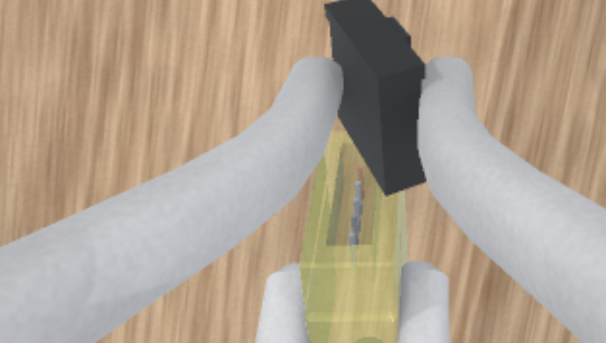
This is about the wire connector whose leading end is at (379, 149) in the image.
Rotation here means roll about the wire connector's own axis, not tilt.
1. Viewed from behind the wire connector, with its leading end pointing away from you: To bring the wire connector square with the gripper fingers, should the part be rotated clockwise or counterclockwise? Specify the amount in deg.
25.7° clockwise
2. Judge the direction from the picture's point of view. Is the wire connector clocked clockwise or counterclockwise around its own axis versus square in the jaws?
Counterclockwise
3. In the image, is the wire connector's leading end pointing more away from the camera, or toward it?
Away
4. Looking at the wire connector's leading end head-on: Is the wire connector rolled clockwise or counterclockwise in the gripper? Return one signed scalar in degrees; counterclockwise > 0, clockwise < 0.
-25.7
